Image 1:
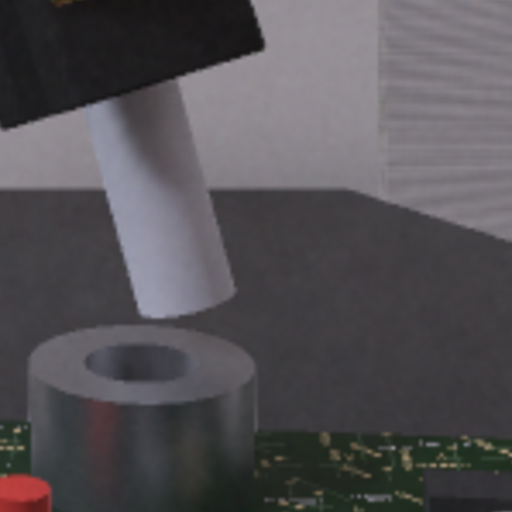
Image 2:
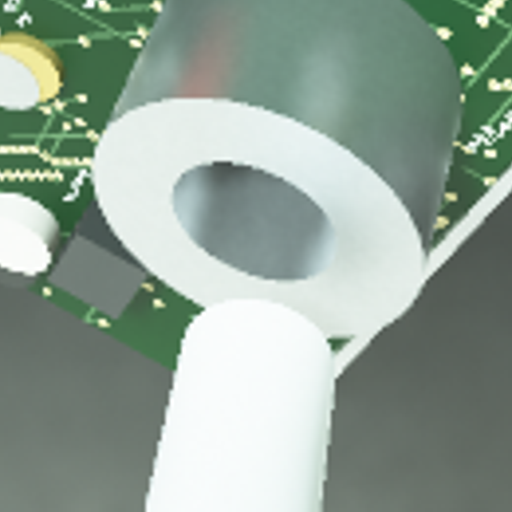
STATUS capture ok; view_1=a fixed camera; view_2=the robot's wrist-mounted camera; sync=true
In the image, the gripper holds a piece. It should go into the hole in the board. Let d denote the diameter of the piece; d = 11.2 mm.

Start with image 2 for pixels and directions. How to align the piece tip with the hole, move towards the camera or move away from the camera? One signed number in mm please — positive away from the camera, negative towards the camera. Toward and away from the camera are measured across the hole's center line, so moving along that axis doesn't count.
-6

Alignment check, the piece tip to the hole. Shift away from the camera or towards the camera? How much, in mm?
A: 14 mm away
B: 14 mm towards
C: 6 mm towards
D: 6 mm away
C

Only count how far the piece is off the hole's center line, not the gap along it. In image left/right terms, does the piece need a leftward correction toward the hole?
Yes

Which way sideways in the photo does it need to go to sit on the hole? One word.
left

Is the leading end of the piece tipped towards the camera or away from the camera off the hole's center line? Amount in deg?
13.4 degrees away

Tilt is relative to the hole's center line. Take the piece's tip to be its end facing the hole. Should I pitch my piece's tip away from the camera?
No.

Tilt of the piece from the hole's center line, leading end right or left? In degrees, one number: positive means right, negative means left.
-6.3
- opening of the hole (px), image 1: x=140, y=362
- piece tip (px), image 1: x=187, y=300
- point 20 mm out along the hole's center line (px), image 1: x=138, y=197
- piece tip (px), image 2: x=258, y=360
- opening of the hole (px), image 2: x=253, y=222
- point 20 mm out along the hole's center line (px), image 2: x=159, y=489
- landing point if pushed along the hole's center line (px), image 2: x=281, y=287
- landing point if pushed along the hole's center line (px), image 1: x=187, y=350
